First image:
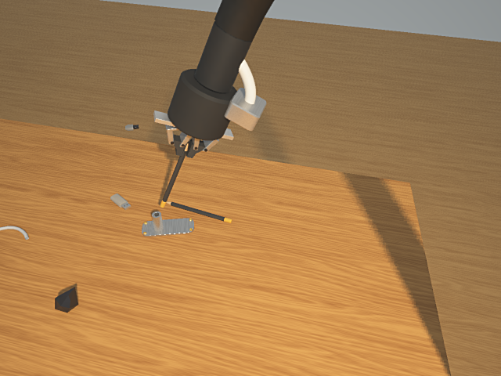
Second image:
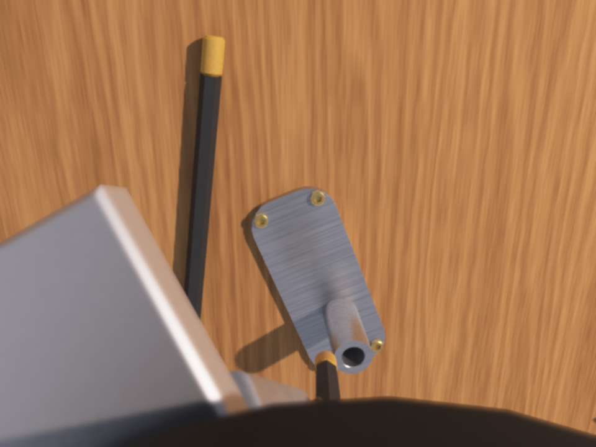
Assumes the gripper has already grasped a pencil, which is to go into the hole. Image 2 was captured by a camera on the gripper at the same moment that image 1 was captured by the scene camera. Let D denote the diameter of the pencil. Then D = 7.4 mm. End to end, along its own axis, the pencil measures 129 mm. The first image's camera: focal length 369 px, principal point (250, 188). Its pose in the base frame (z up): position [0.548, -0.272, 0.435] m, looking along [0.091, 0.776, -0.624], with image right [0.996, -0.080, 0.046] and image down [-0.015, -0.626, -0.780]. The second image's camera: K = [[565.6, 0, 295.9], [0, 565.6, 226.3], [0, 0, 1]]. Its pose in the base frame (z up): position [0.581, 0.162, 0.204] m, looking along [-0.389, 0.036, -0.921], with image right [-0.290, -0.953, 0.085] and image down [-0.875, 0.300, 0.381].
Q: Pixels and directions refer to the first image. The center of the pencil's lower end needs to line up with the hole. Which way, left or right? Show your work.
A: Leading end at (162, 206), hole at (156, 214)
Gap along the axis ≈ 8.5 mm
Pushed straight in, it lands at (162, 210)
Its miss has a component of 6.6 px right
Scale that way ≈ 0.65 px/mm
Offset = 6.6 / 0.65 = 10.2 mm
=> Left
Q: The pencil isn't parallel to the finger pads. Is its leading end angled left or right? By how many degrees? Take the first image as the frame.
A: 0 deg
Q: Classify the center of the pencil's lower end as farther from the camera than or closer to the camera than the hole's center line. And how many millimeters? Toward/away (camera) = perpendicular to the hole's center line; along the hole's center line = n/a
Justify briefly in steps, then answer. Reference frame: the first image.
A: The first image: leading end at (162, 206), hole at (156, 214)
The second image: leading end at (325, 360), hole at (353, 357)
Let g be the gap along the axis, d the offset away from the first image's camera, and s the offset to the right in the first image
s ≈ 10.2 mm
In the first image it looks 11.2 mm out along the axis: 0.74 g + 0.67 d - 0.01 s = 11.2
In the second image it looks -9.5 mm across the axis (right is positive): -0.98 d - 0.22 s = -9.5
Solving: g = 8.6 mm, d = 7.4 mm
=> Farther, 7.4 mm
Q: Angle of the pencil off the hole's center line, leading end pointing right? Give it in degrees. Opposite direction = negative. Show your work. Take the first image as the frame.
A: Leading end at (162, 206)
50 mm back along its center line: (171, 182)
If it were straight, that would be at (158, 181)
The difference has a component of 12.6 px right
At about 0.68 px/mm, that's 12.6 / 0.68 = 18.5 mm
Its rear end leans asin(18.5 / 50) = 22° that way, so its leading end points left
=> -22
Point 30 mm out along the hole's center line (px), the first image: (154, 200)
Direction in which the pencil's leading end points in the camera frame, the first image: [-0.42, 0.73, 0.54]
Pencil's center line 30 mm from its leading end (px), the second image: (327, 387)
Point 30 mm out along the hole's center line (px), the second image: (370, 413)
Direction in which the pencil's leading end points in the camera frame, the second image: [0.04, -0.03, 1.00]
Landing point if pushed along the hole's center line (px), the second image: (322, 346)
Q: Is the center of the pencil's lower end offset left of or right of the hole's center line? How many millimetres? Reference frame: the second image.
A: Left, 9.9 mm
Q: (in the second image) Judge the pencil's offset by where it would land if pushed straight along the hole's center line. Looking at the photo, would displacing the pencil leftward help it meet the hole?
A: No
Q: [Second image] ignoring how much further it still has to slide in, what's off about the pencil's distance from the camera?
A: it's too close
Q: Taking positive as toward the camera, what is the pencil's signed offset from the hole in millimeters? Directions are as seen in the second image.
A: +7.9 mm
